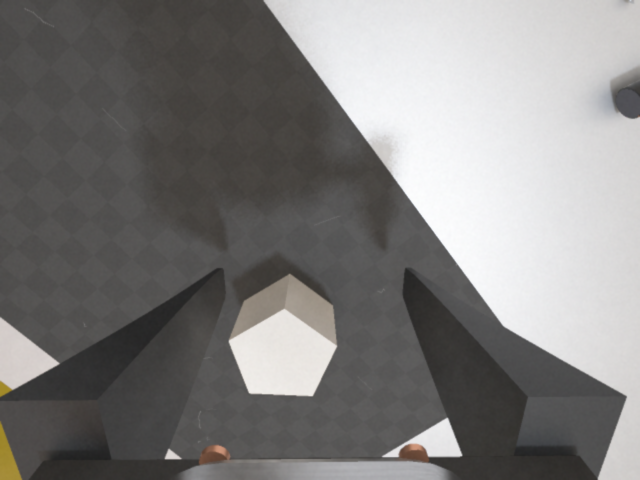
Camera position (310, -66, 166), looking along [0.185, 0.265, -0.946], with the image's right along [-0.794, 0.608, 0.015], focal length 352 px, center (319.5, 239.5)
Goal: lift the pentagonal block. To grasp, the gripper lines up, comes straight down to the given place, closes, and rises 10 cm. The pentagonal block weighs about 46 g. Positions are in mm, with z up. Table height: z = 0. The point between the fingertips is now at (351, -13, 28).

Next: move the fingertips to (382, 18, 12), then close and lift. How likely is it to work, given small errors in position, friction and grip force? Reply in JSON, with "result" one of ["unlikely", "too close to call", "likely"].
{"result": "likely"}
